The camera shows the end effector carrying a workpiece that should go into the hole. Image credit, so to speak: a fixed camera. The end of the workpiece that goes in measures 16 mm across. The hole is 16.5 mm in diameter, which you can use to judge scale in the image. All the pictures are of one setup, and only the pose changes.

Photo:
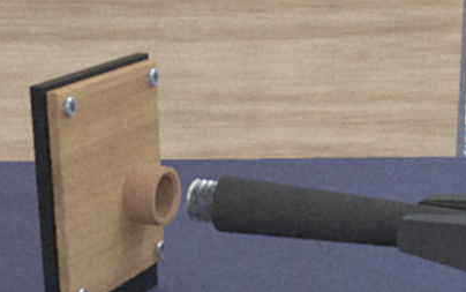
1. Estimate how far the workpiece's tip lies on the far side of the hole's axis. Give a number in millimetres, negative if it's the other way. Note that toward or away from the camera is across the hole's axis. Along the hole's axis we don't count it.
0
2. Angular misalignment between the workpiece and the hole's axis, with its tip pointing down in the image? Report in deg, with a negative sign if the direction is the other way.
0
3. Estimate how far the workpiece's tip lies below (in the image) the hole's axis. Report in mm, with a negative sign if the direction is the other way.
0

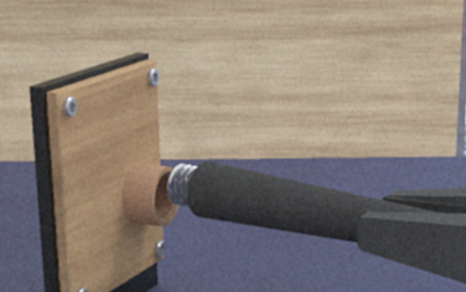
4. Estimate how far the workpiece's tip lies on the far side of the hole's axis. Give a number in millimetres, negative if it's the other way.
1
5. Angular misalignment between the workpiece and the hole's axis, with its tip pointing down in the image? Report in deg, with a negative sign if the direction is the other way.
-4
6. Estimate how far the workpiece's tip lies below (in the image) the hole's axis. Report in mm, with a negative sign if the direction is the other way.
-5

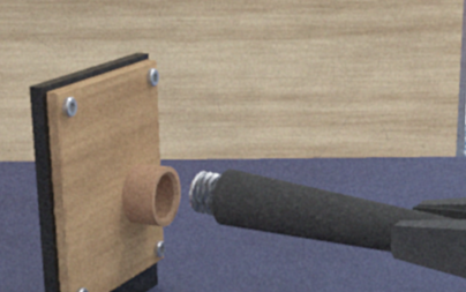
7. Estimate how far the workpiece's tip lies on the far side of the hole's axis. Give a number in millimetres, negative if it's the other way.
3
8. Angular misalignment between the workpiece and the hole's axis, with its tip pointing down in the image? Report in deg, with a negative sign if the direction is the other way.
-4
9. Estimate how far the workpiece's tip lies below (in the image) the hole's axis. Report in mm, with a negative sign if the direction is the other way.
-3

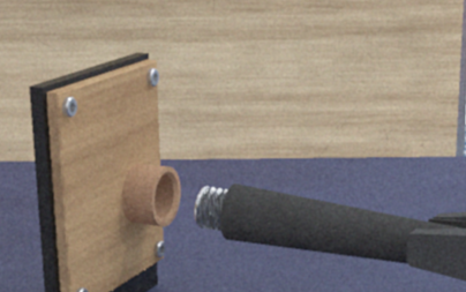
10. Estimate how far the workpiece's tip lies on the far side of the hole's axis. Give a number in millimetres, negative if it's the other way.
1
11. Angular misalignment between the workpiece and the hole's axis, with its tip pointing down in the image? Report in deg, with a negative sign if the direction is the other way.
-2
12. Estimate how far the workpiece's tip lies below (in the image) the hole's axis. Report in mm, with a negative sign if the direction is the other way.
2

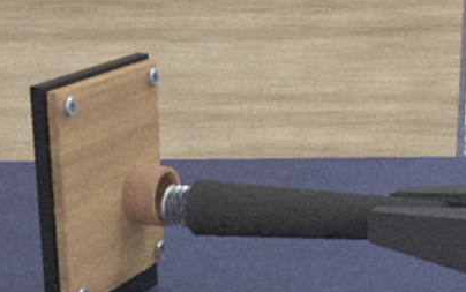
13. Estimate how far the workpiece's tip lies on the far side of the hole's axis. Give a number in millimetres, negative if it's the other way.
1
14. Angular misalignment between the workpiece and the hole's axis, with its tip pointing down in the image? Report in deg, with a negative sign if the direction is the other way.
3
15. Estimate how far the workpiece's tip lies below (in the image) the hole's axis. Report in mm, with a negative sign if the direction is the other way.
3

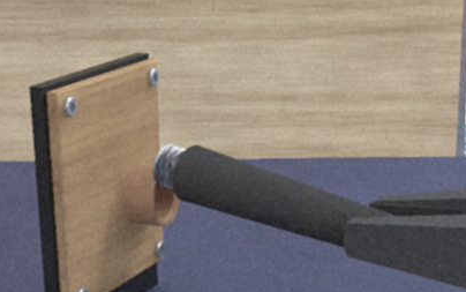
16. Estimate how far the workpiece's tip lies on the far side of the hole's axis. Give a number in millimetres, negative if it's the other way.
-8
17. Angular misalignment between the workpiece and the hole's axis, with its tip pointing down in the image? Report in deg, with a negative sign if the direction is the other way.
-10
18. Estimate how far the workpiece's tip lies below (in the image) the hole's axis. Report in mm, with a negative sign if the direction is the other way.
-12

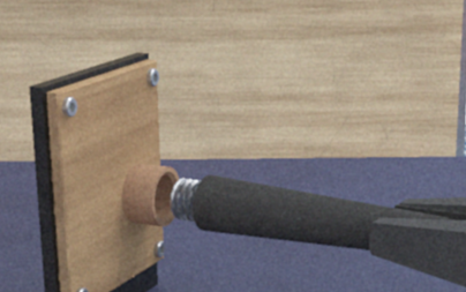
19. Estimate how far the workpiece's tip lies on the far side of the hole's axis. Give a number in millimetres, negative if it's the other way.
2
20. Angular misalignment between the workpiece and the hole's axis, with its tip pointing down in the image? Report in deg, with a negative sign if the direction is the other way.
-1
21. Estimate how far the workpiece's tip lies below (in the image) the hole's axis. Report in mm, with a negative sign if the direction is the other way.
0

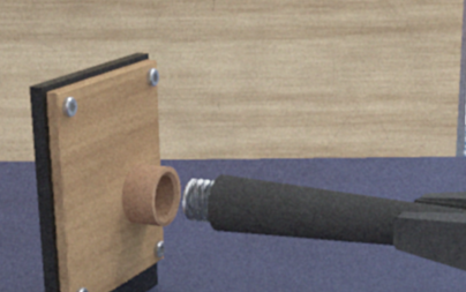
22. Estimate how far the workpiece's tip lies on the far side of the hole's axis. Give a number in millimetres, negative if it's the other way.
0
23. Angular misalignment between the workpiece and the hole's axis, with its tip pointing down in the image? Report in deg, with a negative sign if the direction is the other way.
0
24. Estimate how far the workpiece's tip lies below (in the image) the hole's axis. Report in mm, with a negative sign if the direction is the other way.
0
